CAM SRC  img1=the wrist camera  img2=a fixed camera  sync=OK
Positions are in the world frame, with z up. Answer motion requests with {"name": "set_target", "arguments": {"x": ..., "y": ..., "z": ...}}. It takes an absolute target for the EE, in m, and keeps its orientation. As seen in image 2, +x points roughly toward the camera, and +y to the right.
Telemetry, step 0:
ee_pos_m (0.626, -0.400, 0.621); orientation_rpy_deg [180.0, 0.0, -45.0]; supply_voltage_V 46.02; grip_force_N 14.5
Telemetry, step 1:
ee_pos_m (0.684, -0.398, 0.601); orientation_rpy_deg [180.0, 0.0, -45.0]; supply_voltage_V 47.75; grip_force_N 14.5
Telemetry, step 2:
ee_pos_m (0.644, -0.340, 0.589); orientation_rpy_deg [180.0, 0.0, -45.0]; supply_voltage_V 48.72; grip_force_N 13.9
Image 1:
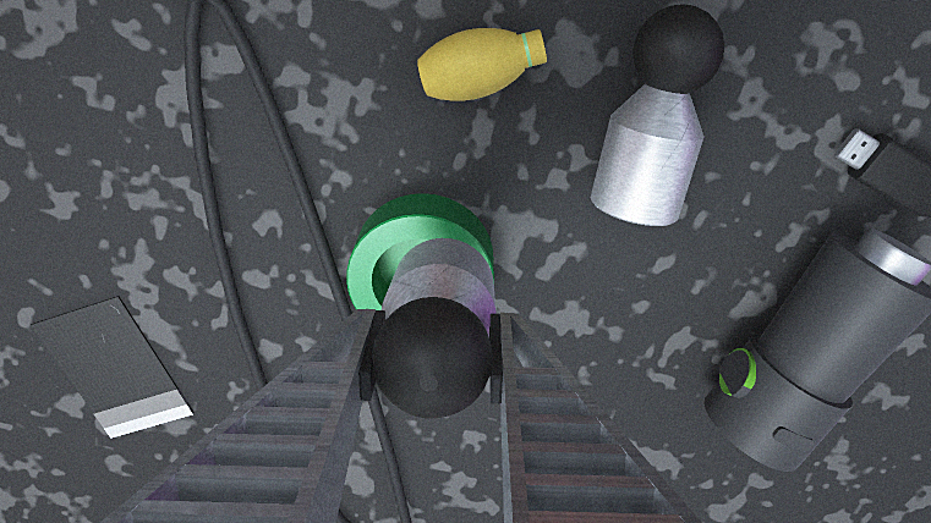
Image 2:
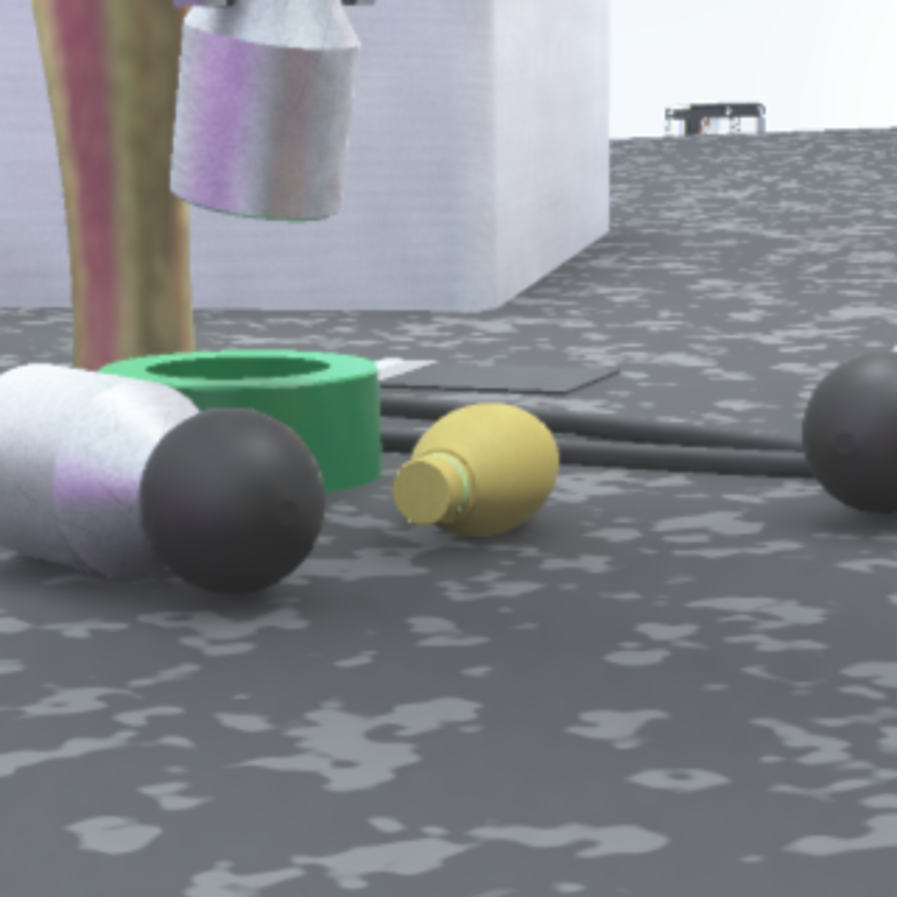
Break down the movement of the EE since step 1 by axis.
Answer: (-0.040, 0.058, -0.012)
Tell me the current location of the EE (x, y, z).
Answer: (0.644, -0.340, 0.589)
